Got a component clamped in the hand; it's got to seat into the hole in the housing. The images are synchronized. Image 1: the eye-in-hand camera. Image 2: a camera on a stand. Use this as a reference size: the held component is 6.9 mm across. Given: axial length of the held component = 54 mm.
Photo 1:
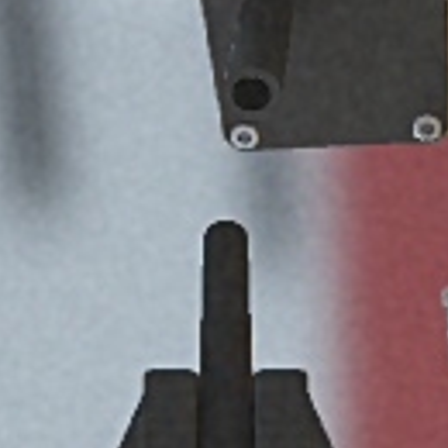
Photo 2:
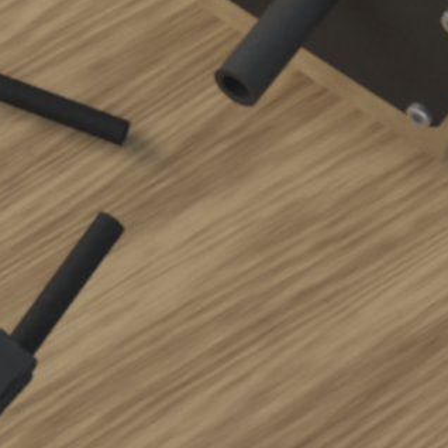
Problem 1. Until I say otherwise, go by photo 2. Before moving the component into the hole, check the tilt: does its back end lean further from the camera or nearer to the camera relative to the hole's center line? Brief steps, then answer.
If it were straight, the component would be seen about 68° from end-on
It's seen about 73° from end-on
Its back end leans 73 - 68 = 5° further from the camera, so its tip points nearer to the camera
Answer: Further
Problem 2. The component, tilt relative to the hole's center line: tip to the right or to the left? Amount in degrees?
Left, 3°
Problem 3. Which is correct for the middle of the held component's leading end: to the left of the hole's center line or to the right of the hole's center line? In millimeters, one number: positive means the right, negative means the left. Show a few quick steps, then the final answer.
Tip at (112, 221), hole at (235, 88)
Gap along the axis ≈ 44.3 mm
Pushed straight in, it lands at (226, 81)
Its miss has a component of 11.1 px to the left
Scale that way ≈ 4.41 px/mm
Offset = 11.1 / 4.41 = 2.5 mm
Answer: -2.5
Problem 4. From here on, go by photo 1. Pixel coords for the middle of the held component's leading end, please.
(225, 238)
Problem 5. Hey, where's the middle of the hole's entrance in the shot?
(251, 94)
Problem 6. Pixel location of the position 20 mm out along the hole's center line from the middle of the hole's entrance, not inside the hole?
(241, 146)
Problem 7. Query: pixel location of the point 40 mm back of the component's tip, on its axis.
(225, 416)
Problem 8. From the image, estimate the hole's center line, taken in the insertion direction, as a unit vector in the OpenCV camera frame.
[0.10, -0.73, 0.67]
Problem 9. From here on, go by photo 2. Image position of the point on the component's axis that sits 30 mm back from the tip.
(33, 329)
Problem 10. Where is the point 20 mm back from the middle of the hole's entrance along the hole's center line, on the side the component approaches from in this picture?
(184, 150)
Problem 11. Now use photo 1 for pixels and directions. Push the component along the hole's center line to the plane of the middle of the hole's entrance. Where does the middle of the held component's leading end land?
(250, 106)
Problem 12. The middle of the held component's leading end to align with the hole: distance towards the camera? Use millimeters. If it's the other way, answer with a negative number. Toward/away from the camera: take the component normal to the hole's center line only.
2.5
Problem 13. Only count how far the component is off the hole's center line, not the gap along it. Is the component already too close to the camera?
No
